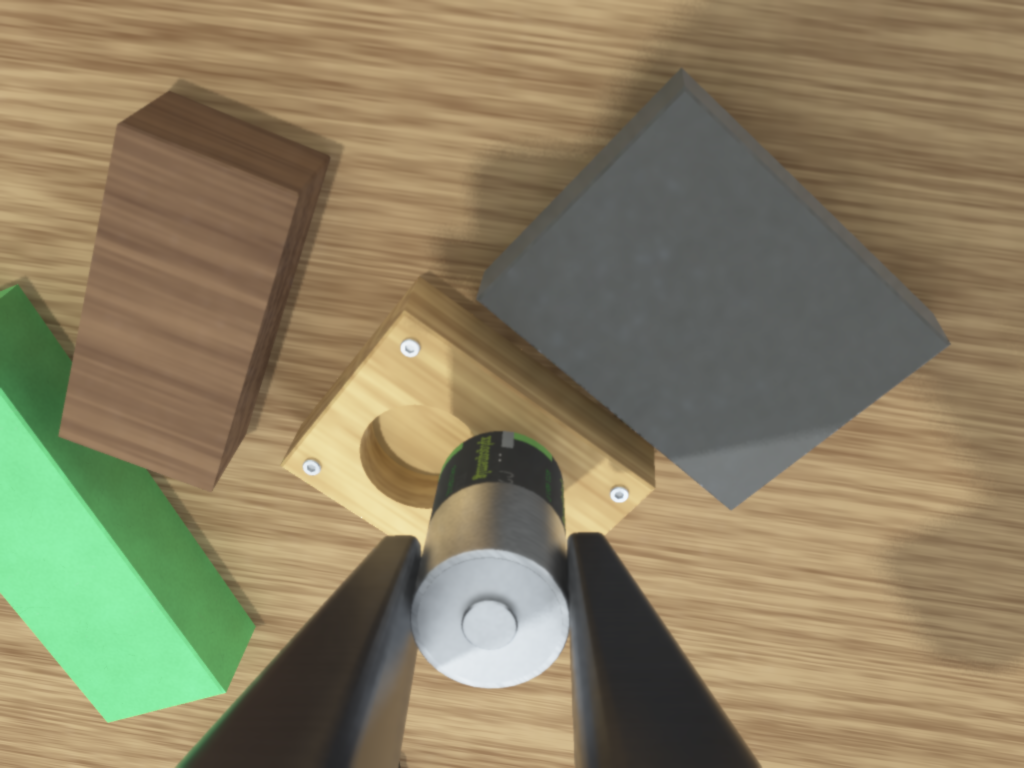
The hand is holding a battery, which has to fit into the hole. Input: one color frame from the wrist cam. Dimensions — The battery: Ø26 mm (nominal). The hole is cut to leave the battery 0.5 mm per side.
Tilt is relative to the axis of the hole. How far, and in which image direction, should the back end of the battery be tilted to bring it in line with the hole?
2° to the left
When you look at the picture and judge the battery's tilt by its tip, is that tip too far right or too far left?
The tip is too far left.
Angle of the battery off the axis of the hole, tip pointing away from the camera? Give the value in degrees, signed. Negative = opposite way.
11
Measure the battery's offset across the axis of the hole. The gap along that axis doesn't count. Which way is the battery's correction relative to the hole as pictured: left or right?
Left
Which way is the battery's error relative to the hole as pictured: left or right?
Right
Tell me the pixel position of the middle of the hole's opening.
(421, 458)
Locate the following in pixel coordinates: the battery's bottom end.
(501, 488)
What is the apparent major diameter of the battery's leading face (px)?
125 px
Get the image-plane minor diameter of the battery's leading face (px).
113 px
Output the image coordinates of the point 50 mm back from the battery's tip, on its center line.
(489, 622)
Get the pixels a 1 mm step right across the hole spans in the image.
4.6
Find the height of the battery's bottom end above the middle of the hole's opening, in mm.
9 mm
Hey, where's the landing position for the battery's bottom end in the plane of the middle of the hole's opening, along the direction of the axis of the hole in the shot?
(505, 463)
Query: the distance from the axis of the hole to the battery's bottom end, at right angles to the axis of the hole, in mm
18 mm
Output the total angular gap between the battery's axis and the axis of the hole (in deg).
11 deg
